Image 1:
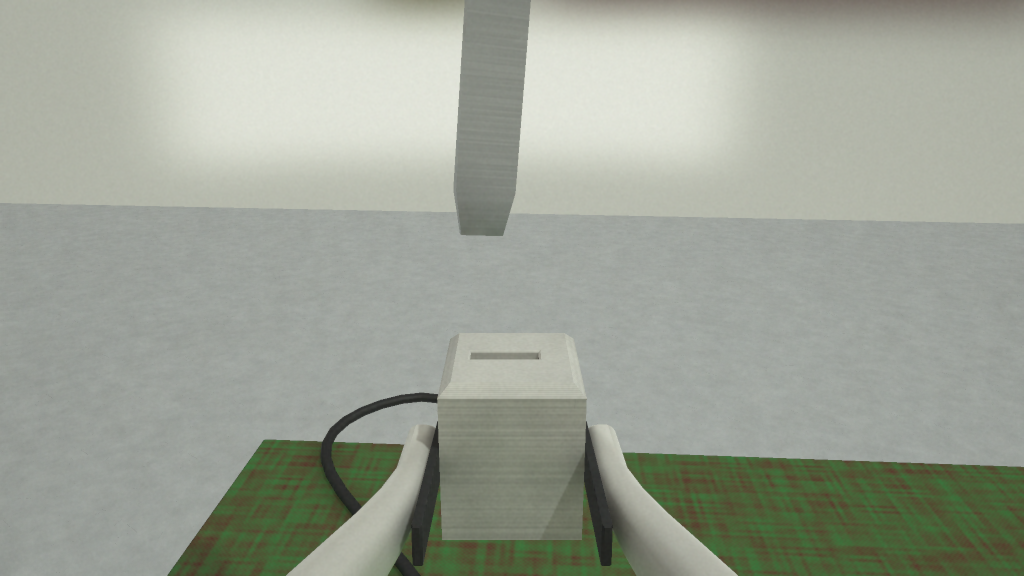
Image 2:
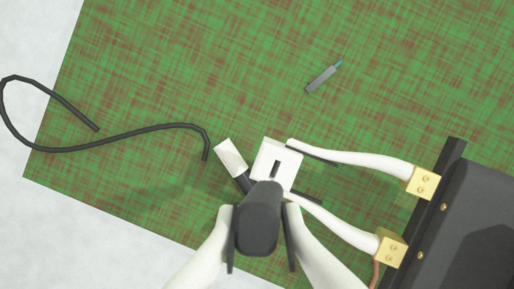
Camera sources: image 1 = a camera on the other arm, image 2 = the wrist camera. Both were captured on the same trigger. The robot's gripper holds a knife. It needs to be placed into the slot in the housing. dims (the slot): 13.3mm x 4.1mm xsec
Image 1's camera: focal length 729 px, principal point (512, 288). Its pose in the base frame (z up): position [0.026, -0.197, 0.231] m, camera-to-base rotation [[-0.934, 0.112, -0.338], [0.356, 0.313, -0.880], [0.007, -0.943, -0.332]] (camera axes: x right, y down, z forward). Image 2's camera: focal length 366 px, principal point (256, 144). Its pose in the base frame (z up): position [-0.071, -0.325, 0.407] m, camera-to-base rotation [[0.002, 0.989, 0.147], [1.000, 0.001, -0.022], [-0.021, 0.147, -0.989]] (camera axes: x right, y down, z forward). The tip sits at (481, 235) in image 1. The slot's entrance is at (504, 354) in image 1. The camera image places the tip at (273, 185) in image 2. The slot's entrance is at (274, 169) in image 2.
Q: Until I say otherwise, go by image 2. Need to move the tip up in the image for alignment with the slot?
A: yes
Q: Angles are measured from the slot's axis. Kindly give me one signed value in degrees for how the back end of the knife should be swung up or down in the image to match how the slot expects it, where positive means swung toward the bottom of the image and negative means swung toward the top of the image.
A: +6°
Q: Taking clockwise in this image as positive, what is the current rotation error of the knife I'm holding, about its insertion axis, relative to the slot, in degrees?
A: -19°
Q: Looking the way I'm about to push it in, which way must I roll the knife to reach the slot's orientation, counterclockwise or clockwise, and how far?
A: Clockwise, 19°.
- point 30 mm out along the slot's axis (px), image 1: (504, 202)
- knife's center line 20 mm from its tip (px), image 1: (489, 123)
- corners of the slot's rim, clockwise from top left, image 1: (471, 350), (538, 350), (539, 358), (469, 358)
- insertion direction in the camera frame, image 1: [0.00, 0.95, 0.31]
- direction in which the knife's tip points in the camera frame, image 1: [-0.08, 0.97, 0.22]
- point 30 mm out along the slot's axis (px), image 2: (274, 181)
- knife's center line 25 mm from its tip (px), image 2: (270, 192)
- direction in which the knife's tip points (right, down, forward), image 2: [0.10, -0.04, 0.99]
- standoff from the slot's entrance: 24.1 mm
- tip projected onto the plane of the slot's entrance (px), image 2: (273, 176)
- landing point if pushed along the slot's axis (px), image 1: (483, 356)
